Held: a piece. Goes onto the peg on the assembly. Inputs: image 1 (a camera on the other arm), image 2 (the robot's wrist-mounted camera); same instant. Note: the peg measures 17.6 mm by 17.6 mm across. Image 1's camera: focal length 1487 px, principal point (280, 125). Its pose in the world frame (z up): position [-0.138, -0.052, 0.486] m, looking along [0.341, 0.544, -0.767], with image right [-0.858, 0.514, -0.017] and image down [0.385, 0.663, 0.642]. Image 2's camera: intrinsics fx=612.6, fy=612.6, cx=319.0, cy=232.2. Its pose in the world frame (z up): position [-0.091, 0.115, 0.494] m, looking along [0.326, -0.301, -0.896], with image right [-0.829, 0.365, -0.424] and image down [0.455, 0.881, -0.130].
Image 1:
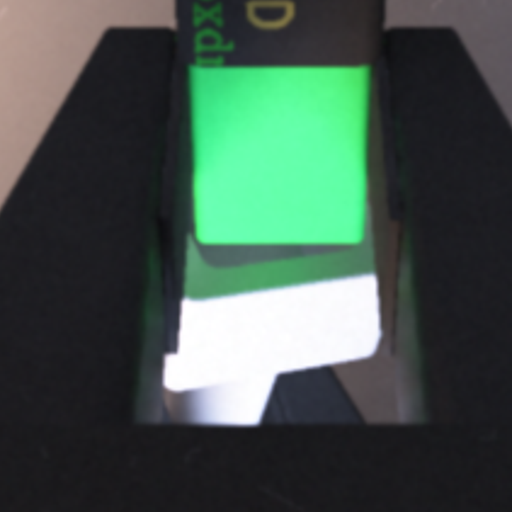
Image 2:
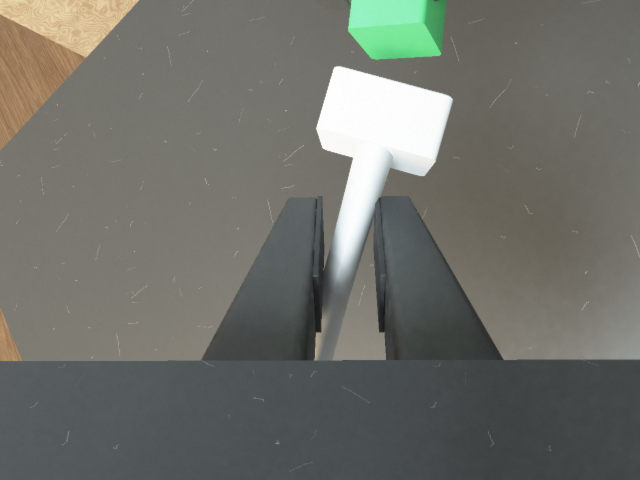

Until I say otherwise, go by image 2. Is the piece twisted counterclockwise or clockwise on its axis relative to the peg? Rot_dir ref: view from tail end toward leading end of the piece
Clockwise
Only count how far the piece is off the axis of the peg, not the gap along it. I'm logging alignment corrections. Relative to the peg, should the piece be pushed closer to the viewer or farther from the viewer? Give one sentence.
It should be pushed closer to the viewer.
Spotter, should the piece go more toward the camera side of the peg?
Yes
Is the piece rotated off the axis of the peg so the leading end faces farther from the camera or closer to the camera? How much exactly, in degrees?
Closer, 3.5 degrees
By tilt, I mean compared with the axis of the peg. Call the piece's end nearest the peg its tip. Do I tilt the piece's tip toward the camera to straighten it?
No.
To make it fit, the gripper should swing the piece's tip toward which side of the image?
Left
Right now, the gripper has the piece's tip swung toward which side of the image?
Right
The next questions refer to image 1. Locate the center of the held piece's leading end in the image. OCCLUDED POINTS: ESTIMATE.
(256, 202)
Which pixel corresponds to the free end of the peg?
(280, 187)
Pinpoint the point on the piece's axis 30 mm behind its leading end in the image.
(217, 370)
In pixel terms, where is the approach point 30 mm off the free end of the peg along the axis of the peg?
(280, 371)
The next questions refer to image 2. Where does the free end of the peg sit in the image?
(395, 42)
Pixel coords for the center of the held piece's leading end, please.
(390, 96)
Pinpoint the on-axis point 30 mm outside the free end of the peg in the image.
(381, 169)
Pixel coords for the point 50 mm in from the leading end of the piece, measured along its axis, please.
(333, 294)
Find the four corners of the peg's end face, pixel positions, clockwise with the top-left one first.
(346, 28), (423, 22), (442, 55), (372, 59)
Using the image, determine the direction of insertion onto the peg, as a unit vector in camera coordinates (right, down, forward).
[0.12, -0.99, 0.10]
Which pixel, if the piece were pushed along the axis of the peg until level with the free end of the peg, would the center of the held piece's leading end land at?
(395, 57)
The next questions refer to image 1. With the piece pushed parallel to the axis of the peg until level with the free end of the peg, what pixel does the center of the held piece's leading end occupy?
(255, 137)
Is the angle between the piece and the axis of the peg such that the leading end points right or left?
Right
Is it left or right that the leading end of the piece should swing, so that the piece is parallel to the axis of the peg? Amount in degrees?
Left, 10.4 degrees
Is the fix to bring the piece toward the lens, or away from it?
Toward the lens, 8 mm.
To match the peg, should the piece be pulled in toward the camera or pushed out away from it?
Pulled in
